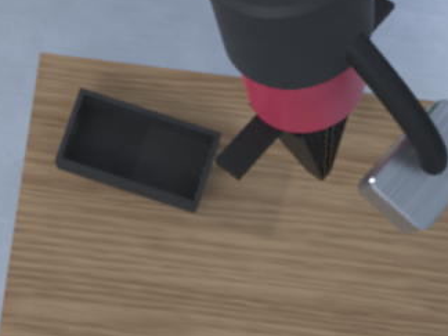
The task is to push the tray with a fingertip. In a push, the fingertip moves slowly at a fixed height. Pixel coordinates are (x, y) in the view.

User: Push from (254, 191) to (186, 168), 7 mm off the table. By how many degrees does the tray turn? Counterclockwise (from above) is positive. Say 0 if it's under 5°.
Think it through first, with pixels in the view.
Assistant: In the view, it goes mostly left.
The center of mass is at (138, 152).
The push's line passes through the center of mass.
Pushing left, through the center of mass, slides it with almost no turn.
Answer: 0
